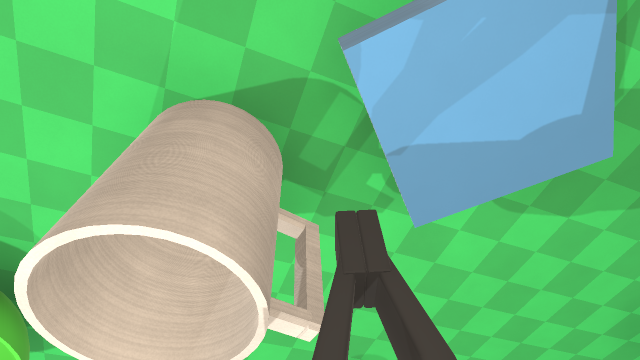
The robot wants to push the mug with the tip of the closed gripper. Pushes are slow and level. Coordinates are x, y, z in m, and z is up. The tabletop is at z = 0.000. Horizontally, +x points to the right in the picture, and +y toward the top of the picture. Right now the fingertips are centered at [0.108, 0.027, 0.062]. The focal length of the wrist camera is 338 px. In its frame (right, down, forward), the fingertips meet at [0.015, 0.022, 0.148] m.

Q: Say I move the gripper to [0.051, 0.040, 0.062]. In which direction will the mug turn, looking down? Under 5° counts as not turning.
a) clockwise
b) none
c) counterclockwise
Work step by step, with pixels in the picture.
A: The push goes from [354, 229] to [217, 208].
In the picture, it goes mostly left.
The center of mass is at [206, 216]. Projected to the push's height, it's at [196, 243].
The push's line passes above the center of mass.
Pushing left, above the center of mass, turns it counterclockwise.
Answer: c

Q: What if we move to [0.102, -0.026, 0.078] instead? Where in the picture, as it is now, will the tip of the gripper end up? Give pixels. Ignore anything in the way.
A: [340, 334]

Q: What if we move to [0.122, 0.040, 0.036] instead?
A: [376, 172]

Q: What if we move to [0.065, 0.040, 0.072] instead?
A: [248, 223]

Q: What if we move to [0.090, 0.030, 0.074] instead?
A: [315, 244]

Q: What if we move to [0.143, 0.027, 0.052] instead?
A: [426, 212]

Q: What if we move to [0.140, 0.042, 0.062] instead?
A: [432, 198]

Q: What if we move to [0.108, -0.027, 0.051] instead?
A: [346, 290]

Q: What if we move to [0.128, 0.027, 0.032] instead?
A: [385, 189]
